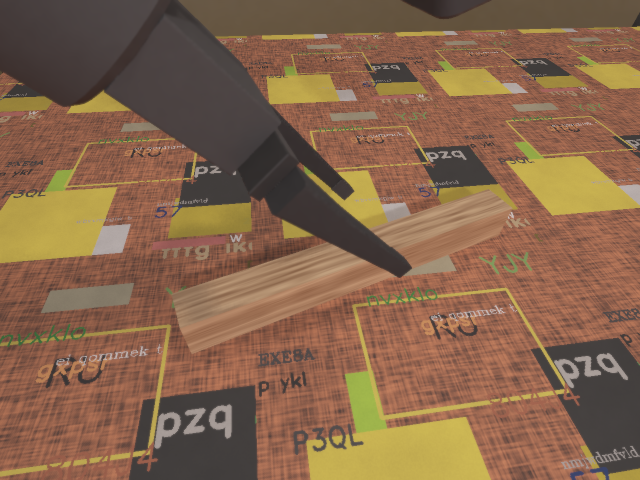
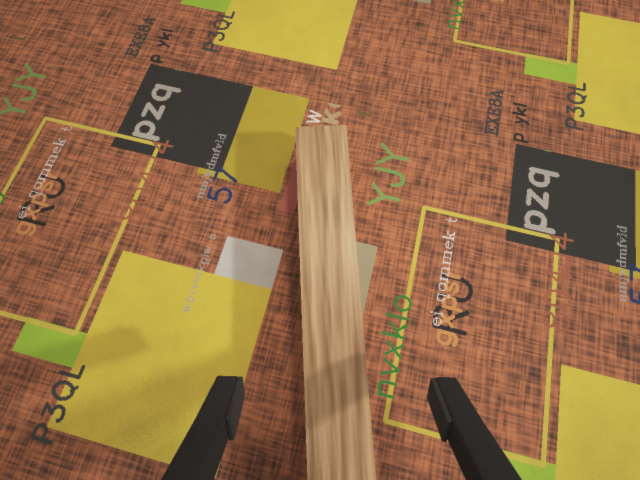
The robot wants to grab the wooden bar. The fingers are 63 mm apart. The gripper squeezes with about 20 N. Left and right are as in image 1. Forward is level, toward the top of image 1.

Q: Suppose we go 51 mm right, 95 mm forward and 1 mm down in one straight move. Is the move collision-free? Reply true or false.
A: true
